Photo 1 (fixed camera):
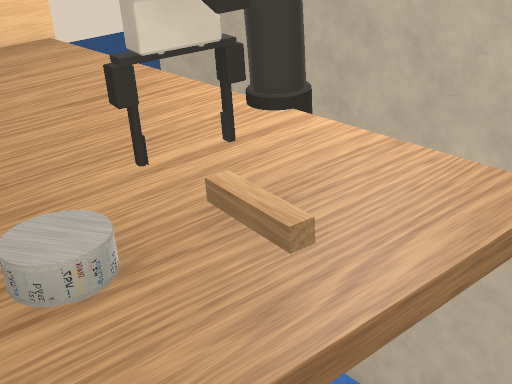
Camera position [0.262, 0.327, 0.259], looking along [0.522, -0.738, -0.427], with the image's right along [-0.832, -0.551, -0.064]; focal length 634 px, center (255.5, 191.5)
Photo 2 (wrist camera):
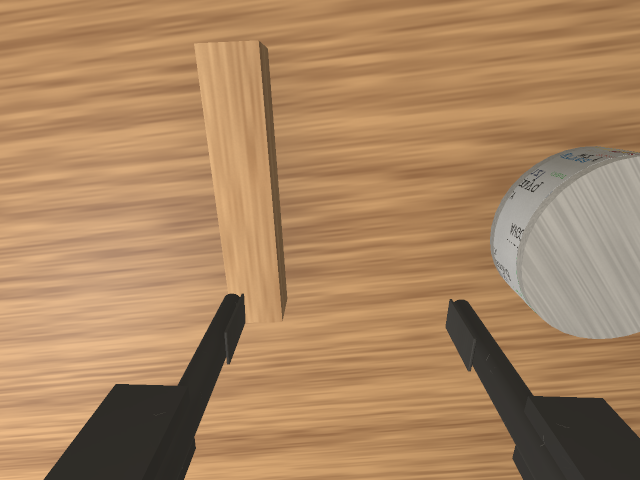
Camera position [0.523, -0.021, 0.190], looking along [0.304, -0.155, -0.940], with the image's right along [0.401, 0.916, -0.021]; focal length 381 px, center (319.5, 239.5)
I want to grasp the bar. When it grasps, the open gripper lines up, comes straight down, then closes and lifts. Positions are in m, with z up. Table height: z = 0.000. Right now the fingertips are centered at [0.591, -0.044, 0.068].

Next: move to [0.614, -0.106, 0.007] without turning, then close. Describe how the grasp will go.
The fingers miss it, and close on air.
